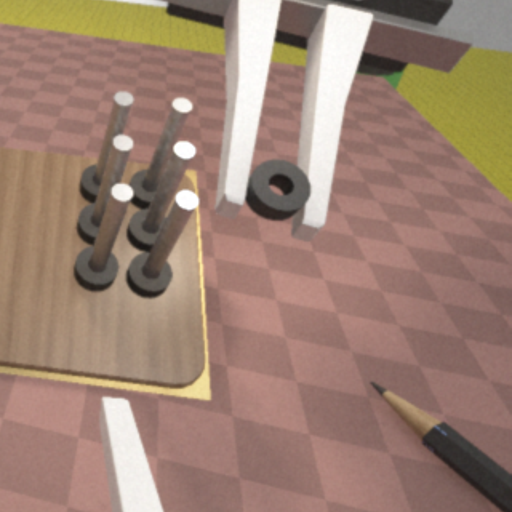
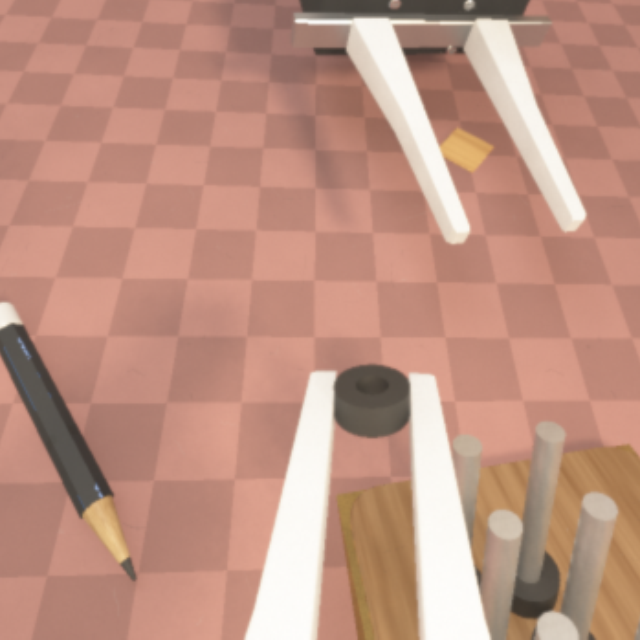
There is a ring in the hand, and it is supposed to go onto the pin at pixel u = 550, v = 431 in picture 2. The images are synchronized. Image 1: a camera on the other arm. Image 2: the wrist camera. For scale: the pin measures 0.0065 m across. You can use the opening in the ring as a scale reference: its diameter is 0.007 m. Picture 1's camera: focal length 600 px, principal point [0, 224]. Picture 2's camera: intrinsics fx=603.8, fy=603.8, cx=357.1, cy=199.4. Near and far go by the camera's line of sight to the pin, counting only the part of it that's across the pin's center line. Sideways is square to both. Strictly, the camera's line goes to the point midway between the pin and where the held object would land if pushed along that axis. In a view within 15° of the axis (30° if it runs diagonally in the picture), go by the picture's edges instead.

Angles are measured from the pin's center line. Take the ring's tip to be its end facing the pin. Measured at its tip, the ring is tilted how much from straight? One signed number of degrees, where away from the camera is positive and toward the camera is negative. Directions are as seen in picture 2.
-7.3°
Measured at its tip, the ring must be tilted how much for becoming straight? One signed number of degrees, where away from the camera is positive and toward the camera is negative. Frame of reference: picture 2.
+7.3°
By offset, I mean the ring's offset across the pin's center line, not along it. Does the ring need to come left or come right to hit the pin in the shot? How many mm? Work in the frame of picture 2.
Right, 38.7 mm
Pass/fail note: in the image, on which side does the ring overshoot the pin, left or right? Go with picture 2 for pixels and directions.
Left
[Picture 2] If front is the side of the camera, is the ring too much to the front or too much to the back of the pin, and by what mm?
Too much to the front, 14.5 mm.
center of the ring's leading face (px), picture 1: [271, 196]
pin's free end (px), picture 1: [122, 192]
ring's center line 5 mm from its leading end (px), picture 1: [278, 187]
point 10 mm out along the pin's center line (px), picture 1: [128, 172]
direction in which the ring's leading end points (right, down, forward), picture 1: [0.01, 0.43, 0.90]
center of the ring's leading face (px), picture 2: [372, 414]
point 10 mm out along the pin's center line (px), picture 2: [556, 397]
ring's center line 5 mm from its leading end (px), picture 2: [372, 393]
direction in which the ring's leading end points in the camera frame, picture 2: [0.01, 0.96, 0.27]
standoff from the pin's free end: 10.4 mm
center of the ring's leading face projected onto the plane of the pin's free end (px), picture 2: [371, 450]
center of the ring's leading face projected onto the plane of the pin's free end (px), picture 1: [257, 215]
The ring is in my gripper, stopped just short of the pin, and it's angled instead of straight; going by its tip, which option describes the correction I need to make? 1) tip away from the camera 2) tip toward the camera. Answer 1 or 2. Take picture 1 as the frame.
2
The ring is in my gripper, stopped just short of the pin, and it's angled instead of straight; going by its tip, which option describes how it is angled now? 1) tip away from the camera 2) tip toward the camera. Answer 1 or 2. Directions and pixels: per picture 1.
1
